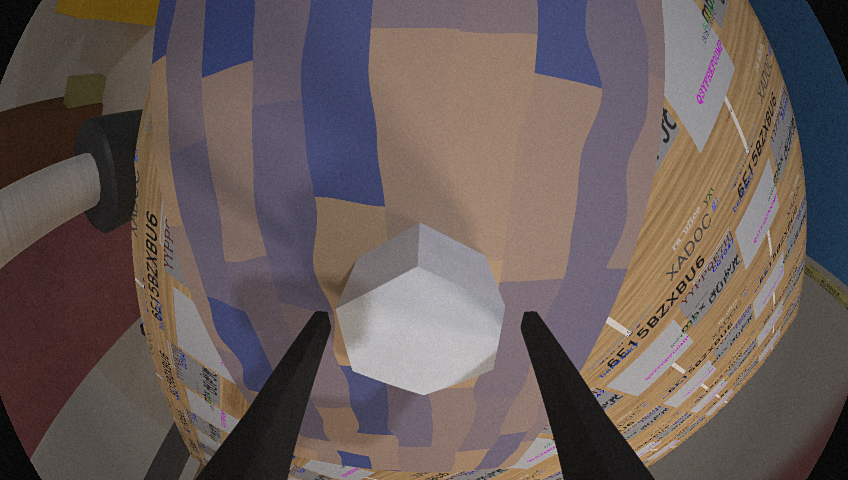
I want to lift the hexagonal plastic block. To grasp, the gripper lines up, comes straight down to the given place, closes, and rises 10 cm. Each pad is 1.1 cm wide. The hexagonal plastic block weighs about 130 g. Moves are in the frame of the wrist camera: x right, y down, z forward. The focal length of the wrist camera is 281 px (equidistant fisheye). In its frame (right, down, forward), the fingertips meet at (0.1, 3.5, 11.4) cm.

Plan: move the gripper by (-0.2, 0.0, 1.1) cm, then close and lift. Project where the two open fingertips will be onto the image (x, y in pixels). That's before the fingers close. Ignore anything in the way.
(333, 313) and (510, 314)

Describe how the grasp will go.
It's held firmly, and lifts cleanly.

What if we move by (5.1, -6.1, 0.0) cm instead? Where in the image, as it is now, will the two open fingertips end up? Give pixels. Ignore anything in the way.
(447, 177) and (615, 187)
